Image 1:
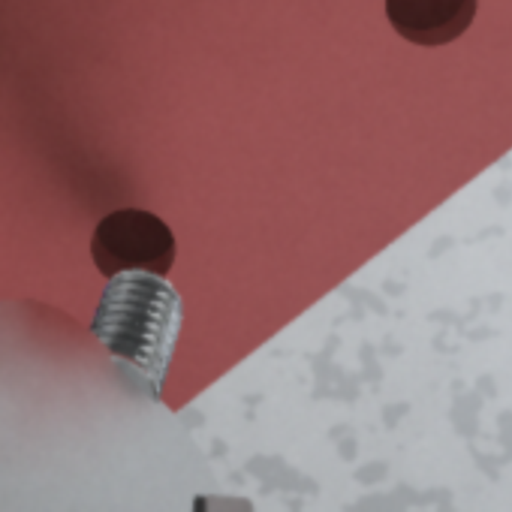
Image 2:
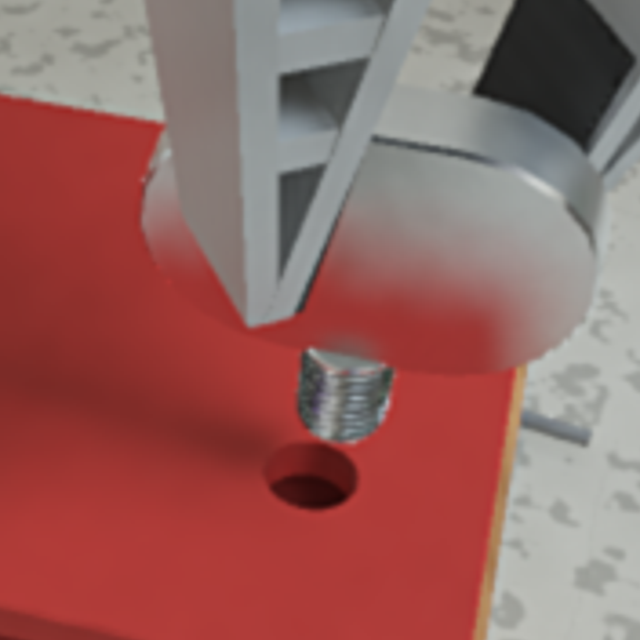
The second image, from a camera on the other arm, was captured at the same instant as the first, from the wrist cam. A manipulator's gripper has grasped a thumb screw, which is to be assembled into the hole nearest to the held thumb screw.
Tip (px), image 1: (144, 300)
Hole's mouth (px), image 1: (133, 248)
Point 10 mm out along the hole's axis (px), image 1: (124, 308)
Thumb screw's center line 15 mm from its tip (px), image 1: (100, 434)
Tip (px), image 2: (340, 407)
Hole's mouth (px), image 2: (311, 475)
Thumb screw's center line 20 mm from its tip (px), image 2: (365, 252)
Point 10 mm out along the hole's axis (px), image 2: (324, 394)
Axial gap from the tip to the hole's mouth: 8.0 mm
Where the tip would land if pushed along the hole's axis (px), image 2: (329, 471)
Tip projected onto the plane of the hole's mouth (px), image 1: (149, 253)
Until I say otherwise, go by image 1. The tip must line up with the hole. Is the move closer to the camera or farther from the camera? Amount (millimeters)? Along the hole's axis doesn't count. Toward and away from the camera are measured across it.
0.3 mm closer
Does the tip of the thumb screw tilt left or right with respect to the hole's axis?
Right
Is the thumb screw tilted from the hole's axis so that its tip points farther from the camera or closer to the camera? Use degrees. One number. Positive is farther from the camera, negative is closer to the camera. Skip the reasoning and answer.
-11
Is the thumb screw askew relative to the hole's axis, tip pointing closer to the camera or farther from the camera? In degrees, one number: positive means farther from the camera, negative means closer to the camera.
-11
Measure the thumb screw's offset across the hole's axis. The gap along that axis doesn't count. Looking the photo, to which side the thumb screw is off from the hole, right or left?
Right
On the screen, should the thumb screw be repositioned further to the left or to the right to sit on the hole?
It should be repositioned further to the left.
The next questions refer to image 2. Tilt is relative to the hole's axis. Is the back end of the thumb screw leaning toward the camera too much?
Yes
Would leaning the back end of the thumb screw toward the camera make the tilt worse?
Yes
